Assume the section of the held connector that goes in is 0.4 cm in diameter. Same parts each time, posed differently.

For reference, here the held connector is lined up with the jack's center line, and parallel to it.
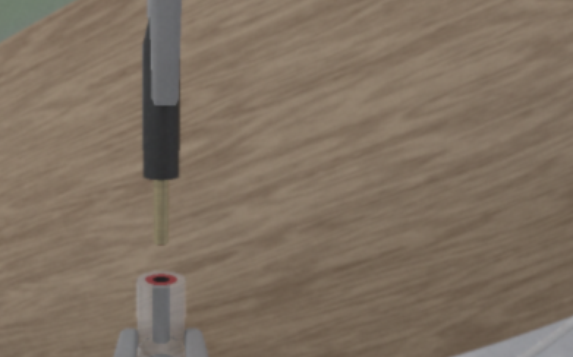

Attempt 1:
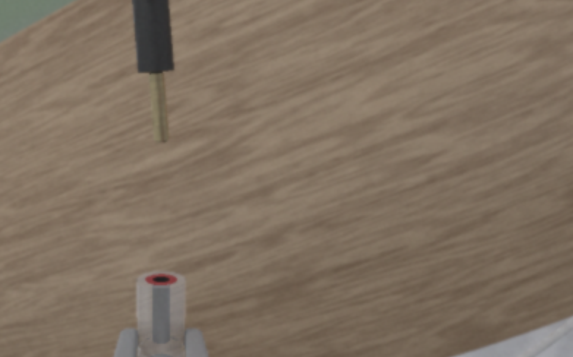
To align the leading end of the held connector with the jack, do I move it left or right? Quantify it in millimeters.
0.2 mm left
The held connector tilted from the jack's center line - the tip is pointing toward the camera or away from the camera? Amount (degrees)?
5 degrees toward
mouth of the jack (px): (161, 279)
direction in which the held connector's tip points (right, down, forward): [0.08, 1.00, 0.04]

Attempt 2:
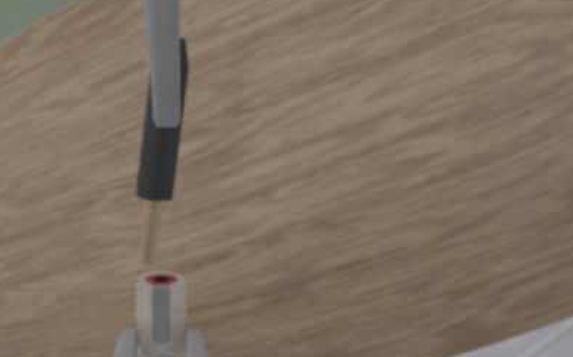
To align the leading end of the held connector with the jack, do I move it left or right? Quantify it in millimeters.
4.0 mm right
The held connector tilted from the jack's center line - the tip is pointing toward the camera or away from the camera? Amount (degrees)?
0 degrees
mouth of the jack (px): (161, 279)
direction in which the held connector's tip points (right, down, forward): [-0.12, 0.99, 0.12]
